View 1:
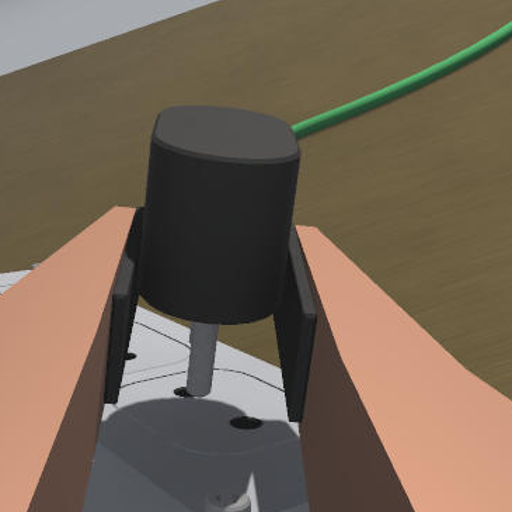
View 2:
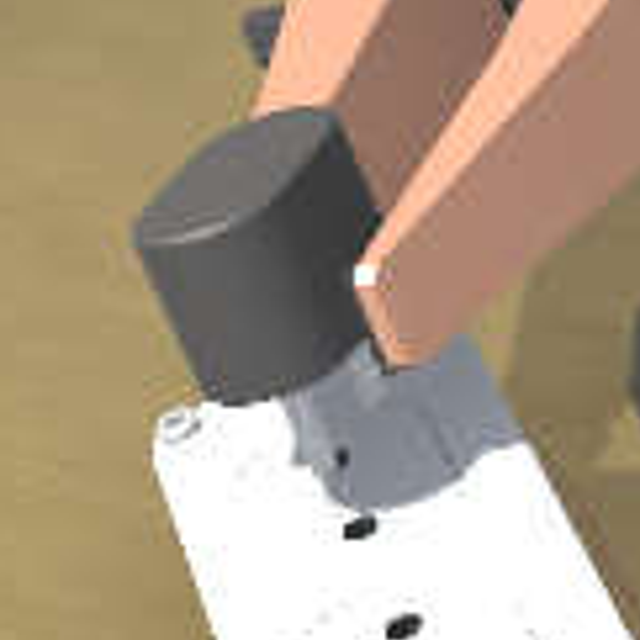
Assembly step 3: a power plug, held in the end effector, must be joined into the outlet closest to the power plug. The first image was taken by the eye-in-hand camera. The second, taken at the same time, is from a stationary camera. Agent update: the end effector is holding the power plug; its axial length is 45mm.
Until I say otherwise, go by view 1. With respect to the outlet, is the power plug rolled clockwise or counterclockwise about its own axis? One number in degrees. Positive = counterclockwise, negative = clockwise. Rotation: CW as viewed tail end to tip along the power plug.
-34.2
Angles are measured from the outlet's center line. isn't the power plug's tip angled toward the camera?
no
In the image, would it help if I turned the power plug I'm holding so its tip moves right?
Yes
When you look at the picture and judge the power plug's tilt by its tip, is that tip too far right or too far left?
The tip is too far left.
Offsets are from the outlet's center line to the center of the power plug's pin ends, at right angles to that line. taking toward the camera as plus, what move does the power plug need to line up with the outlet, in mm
-2.9 mm
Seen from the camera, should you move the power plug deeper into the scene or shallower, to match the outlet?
Deeper
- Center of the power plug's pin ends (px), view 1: (199, 367)
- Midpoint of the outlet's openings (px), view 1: (216, 406)
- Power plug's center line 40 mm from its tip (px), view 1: (223, 157)
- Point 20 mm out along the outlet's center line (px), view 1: (216, 302)
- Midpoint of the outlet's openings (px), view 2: (345, 494)
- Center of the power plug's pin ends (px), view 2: (351, 436)
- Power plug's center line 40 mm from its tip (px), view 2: (247, 201)
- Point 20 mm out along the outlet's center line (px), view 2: (299, 389)
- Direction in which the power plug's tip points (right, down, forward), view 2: [0.35, 0.87, 0.35]
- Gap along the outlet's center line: 8.6 mm
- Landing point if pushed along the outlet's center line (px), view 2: (371, 480)
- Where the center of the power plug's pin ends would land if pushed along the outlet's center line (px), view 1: (198, 412)
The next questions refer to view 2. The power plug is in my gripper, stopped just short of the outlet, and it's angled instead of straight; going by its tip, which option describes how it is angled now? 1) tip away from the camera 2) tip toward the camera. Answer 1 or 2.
2
